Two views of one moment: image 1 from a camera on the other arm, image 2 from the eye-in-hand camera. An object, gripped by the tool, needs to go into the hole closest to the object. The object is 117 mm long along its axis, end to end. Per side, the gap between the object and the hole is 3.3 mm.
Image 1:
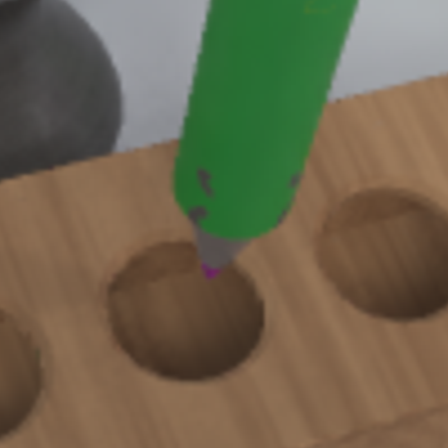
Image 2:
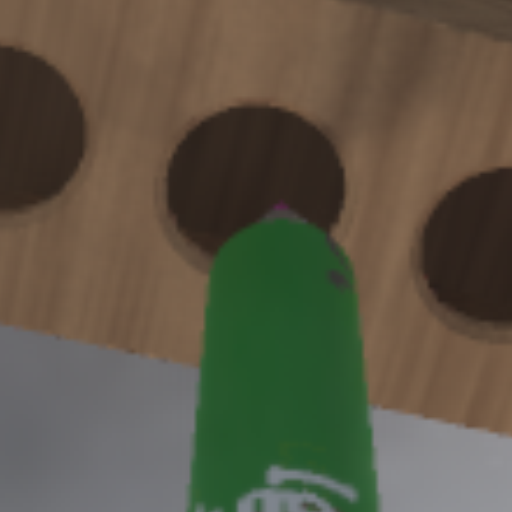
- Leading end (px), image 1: (209, 274)
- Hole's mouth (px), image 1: (187, 304)
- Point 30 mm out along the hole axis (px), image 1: (216, 189)
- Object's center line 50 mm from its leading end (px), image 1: (267, 58)
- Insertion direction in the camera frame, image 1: [-0.18, 0.44, 0.88]
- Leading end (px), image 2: (281, 209)
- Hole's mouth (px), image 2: (255, 194)
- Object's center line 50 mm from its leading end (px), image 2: (282, 412)
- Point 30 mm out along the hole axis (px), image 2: (253, 296)
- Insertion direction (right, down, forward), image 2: [0.02, -0.46, 0.89]
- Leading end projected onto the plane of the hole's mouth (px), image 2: (281, 192)
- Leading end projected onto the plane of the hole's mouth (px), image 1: (204, 293)
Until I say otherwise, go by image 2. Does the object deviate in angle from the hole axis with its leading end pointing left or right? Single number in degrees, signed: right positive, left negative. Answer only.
0
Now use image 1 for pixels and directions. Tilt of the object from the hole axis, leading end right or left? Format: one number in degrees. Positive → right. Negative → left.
0
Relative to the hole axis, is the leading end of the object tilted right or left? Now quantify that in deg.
0°
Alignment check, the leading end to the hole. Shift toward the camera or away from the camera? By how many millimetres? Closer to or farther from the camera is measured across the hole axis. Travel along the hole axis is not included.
Toward, 2.5 mm
